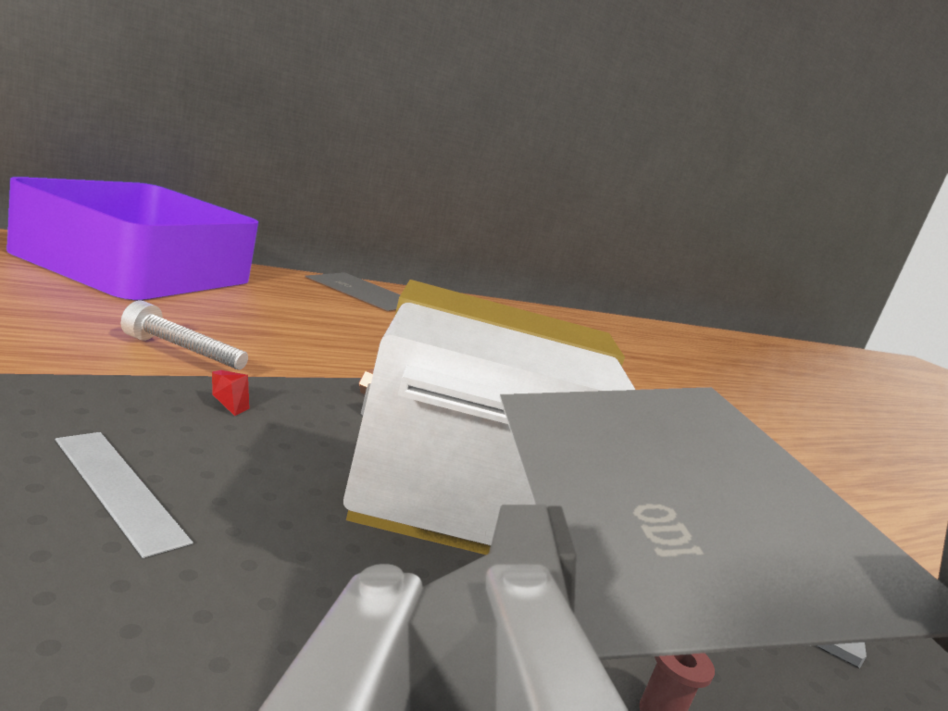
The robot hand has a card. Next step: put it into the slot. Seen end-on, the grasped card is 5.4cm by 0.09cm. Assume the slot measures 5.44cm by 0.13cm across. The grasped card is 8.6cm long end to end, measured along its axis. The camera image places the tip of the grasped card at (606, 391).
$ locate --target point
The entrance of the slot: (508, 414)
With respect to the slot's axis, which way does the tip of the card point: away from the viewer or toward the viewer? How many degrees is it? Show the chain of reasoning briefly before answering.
If it were straight, the card would be seen about 23° from end-on
It's seen about 27° from end-on
Its rear end leans 27 - 23 = 4° away from the viewer, so its tip points toward the viewer
So: 4 degrees toward
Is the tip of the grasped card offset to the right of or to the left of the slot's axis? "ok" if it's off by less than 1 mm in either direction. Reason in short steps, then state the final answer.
Tip at (606, 391), slot at (508, 414)
Gap along the axis ≈ 4.5 mm
Pushed straight in, it lands at (603, 385)
Its miss has a component of 99.0 px to the right
Scale that way ≈ 3.88 px/mm
Offset = 99.0 / 3.88 = 25.5 mm
So: right
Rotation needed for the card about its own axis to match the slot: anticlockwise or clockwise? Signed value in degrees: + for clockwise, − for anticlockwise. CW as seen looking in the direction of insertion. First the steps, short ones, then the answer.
Across its tip, its midline runs from (505, 395) to (705, 388)
Matched to the slot, that would run from (509, 369) to (699, 413)
So it's rolled about 15° anticlockwise
So: 15
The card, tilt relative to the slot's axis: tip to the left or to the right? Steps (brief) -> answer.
Tip at (606, 391)
50 mm back along its center line: (684, 496)
If it were straight, that would be at (654, 491)
The difference has a component of 28.5 px to the right
At about 5.73 px/mm, that's 28.5 / 5.73 = 5.0 mm
Its rear end leans asin(5.0 / 50) = 6° that way, so its tip points to the left
So: left
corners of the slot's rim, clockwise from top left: (412, 386), (605, 436), (603, 441), (410, 391)
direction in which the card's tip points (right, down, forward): [-0.09, -0.32, 0.94]
